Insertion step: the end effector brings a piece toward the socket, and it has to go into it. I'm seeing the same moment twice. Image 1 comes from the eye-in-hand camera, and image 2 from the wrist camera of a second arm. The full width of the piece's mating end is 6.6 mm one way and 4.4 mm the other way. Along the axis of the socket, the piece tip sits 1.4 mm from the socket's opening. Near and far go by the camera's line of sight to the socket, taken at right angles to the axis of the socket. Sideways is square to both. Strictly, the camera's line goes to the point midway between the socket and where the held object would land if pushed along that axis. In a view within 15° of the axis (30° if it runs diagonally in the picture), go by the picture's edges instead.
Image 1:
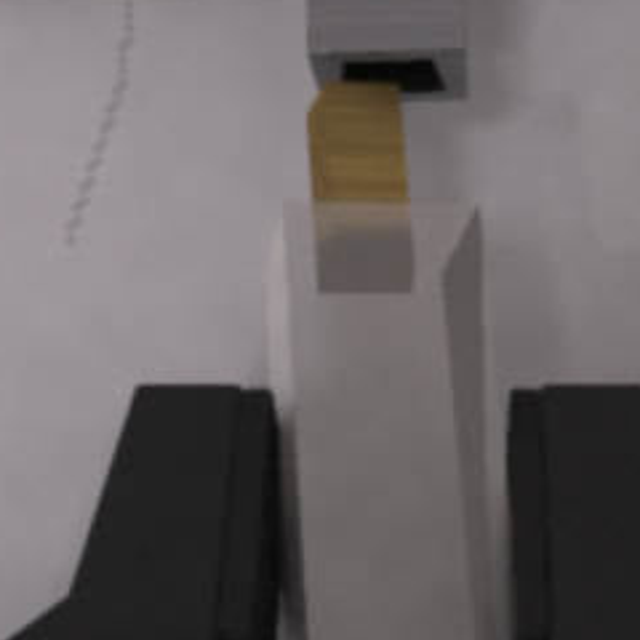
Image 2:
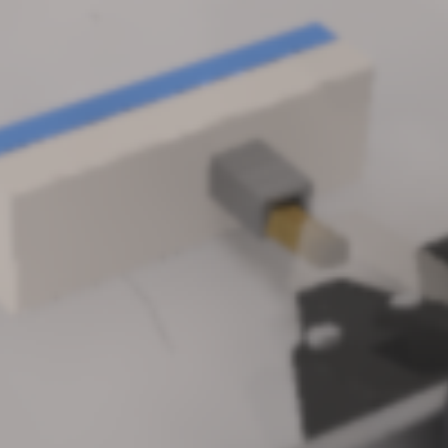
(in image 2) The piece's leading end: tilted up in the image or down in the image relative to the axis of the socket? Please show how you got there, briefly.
Leading end at [281, 219]
20 mm back along its center line: [361, 272]
If it were straight, that would be at [355, 282]
The difference has a component of 11.9 px up in the image
At about 6.19 px/mm, that's 11.9 / 6.19 = 1.9 mm
Its tail end leans asin(1.9 / 20) = 5° that way, so its leading end points down in the image
=> down
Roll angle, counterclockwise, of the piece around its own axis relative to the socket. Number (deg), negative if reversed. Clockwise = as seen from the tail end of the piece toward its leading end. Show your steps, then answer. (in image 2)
Across its leading end, its midline runs from [278, 231] to [283, 207]
Matched to the socket, that would run from [280, 230] to [281, 208]
So it's rolled about 14° clockwise
=> -14
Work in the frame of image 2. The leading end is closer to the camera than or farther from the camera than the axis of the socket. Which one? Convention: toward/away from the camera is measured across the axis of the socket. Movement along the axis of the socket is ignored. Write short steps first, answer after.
Image 2: leading end at [281, 219], socket at [287, 211]
Image 1: leading end at [356, 97], socket at [390, 77]
Let g be the gap along the axis, d the offset away from image 2's camera, and s the offset downward in image 2
s ≈ 1.7 mm
In image 2 it looks 0.1 mm out along the axis: 0.79 g + 0.62 d = 0.1
In image 1 it looks -2.4 mm across the axis (right is positive): 0.71 d - 0.7 s = -2.4
Solving: g = 1.5 mm, d = -1.7 mm
=> closer
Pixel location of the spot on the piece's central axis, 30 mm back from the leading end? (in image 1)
[388, 513]
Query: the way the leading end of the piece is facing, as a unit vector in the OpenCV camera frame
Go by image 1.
[-0.09, -0.95, 0.29]
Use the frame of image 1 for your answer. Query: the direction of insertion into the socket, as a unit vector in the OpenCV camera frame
[-0.02, -0.98, 0.22]
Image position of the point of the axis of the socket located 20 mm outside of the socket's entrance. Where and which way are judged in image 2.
[360, 273]
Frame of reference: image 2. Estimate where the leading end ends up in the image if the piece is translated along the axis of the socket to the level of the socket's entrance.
[275, 215]
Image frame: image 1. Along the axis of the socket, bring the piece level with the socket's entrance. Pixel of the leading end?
[356, 78]
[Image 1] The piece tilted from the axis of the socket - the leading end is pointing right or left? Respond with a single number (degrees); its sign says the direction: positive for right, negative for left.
-3
